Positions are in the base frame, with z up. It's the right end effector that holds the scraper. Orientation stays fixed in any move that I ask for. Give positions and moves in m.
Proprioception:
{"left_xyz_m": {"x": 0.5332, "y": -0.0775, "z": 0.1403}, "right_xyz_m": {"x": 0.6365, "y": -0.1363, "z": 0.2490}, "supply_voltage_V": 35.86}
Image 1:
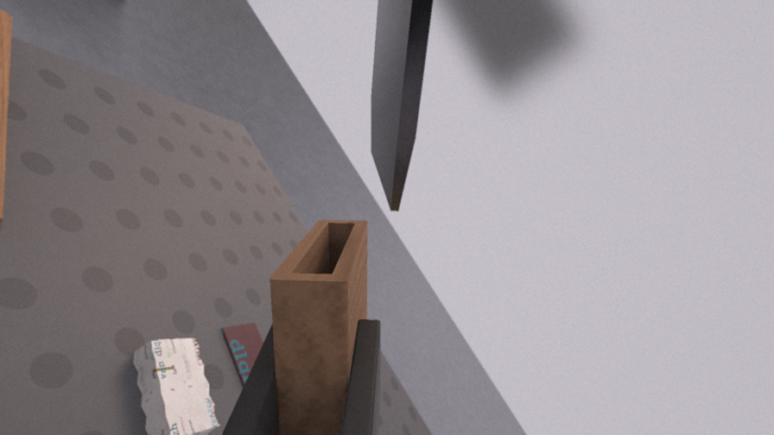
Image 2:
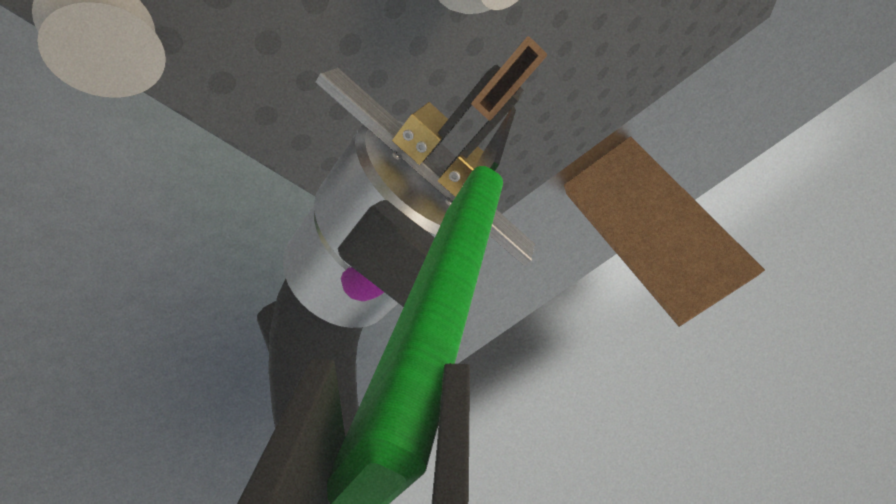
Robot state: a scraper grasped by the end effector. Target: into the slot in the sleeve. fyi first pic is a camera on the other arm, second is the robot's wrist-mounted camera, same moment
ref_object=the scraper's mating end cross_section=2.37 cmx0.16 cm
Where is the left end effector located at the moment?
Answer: {"x": 0.5332, "y": -0.0775, "z": 0.1403}
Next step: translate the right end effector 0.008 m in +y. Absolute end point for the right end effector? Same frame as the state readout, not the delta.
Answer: {"x": 0.6365, "y": -0.1283, "z": 0.2490}
